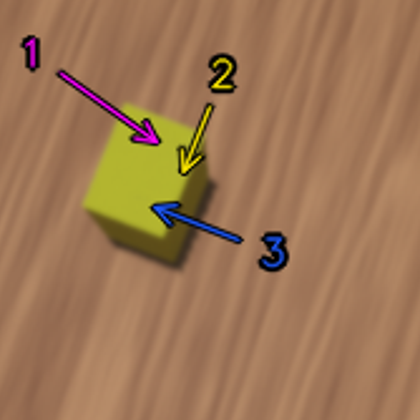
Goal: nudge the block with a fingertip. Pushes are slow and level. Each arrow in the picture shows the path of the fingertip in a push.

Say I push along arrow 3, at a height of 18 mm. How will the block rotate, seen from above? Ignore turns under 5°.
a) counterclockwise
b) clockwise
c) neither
b
